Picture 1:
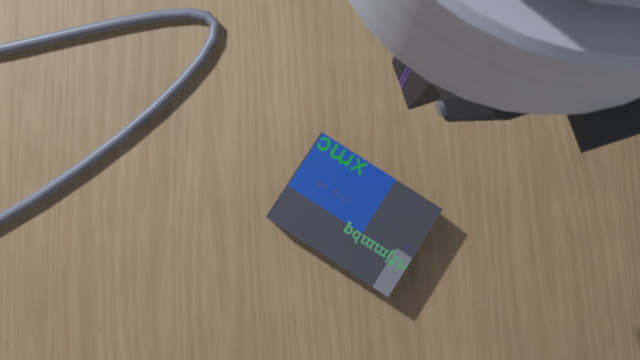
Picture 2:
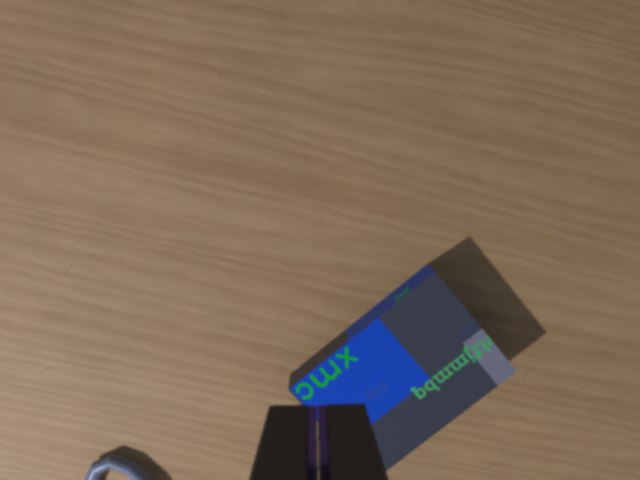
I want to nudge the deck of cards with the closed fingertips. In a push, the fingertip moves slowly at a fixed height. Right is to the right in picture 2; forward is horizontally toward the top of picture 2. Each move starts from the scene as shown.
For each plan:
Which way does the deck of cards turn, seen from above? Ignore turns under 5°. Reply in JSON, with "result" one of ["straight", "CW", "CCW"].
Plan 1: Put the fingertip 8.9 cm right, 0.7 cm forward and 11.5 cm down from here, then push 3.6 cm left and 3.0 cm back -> {"result": "straight"}
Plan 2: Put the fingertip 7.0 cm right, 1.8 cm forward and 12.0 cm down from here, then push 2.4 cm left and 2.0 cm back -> {"result": "CCW"}
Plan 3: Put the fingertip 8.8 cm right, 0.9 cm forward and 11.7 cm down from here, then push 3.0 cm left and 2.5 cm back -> {"result": "straight"}
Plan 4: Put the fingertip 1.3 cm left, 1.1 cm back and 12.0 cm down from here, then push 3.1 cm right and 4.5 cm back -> {"result": "CCW"}
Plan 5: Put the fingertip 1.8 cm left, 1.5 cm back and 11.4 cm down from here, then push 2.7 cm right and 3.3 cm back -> {"result": "CCW"}
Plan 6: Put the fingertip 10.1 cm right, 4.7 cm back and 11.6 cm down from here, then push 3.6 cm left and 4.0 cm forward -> {"result": "CCW"}
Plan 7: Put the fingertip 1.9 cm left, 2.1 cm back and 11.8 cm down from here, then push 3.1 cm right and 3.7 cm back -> {"result": "CCW"}
